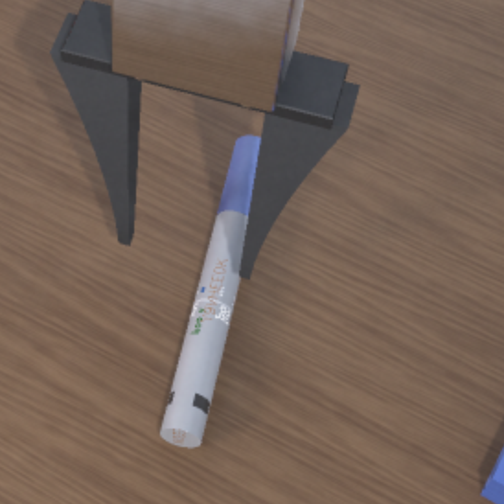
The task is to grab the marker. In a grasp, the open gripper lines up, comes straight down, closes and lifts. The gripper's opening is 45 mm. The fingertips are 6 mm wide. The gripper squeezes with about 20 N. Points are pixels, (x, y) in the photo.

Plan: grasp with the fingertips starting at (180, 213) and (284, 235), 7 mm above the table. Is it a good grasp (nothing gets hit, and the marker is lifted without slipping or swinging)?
Yes
